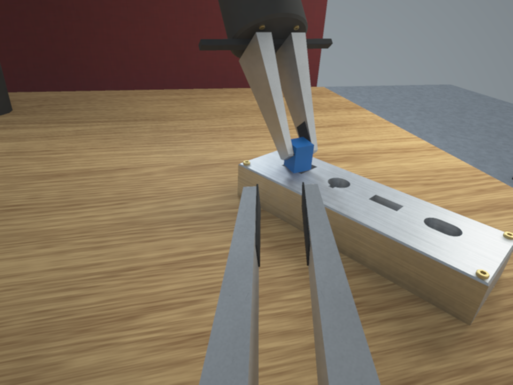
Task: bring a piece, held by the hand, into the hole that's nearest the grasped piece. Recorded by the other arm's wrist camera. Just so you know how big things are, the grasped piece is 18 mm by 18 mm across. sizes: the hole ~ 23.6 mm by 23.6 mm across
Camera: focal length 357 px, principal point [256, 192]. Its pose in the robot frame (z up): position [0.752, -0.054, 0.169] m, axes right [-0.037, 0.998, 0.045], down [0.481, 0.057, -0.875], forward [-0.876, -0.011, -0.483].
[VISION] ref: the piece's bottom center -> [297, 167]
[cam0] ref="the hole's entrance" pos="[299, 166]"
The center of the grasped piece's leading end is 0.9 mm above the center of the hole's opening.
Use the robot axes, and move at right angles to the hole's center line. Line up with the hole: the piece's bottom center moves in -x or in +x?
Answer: -x

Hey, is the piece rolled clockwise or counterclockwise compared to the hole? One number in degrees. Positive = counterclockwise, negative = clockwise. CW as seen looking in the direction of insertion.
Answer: -19

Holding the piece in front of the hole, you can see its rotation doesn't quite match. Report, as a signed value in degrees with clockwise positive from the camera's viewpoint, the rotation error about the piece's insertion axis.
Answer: +19 degrees

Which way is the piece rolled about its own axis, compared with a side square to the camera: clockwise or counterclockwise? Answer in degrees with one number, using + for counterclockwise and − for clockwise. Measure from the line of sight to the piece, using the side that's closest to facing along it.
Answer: +34

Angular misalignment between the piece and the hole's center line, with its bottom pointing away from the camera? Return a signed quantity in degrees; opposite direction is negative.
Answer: +3

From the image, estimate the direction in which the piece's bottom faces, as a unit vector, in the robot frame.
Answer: [-0.06, 0.00, -1.00]

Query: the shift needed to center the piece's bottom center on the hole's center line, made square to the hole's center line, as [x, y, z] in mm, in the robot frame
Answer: [-4.7, 2.6, 0.0]

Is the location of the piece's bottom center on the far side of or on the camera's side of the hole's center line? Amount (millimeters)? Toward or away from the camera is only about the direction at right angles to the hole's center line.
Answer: Can't tell exactly from this view: somewhere between 11.0 mm to the camera's side and 1.0 mm to the camera's side. I'd look again from closer, or from another side.

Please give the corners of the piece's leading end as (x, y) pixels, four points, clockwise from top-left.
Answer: [283, 164], [300, 161], [310, 169], [293, 173]

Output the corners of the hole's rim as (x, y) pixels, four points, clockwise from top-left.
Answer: [281, 165], [297, 158], [317, 166], [301, 173]

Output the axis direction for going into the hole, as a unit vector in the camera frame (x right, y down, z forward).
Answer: [-0.04, 0.87, 0.48]

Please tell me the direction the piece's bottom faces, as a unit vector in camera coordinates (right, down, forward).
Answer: [-0.04, 0.84, 0.53]

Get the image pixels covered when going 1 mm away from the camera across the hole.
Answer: 0.4

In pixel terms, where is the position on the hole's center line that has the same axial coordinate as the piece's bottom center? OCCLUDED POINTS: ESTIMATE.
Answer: [299, 165]

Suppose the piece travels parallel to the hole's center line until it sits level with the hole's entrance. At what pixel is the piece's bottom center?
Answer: [297, 168]

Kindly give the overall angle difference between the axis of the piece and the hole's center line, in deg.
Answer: 3°
